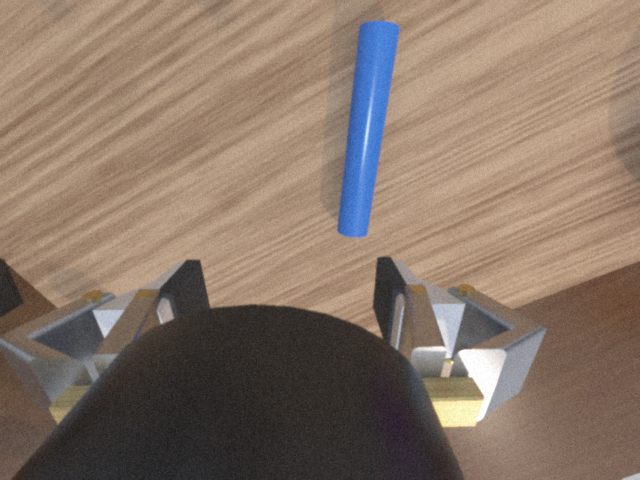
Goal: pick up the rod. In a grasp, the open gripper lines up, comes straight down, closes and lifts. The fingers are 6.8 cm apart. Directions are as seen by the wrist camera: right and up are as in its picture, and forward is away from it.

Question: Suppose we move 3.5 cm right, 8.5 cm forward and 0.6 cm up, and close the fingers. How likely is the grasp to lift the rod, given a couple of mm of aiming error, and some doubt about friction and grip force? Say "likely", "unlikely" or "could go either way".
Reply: unlikely

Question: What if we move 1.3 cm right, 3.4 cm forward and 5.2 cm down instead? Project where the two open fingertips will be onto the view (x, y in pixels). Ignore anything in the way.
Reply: (258, 372) and (385, 369)
